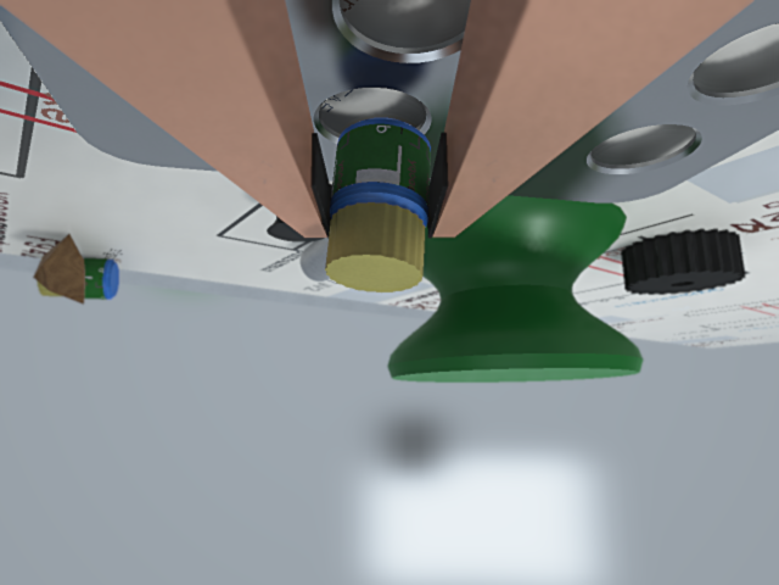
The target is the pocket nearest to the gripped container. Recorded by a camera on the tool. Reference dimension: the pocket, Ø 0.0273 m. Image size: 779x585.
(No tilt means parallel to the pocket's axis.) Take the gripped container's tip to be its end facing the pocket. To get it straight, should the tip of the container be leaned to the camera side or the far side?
Lean it 8.2° to the camera side.
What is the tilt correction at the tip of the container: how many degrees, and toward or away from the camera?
8.2° toward the camera
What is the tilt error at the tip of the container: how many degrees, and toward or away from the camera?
8.2° away from the camera
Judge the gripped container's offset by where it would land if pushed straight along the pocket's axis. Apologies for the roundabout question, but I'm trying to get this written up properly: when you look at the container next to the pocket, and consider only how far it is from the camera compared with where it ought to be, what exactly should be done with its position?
Move it farther from the camera
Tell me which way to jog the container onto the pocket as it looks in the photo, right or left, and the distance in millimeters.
Left, 2.9 millimeters
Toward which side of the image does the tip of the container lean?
Right
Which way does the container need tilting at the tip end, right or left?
Left
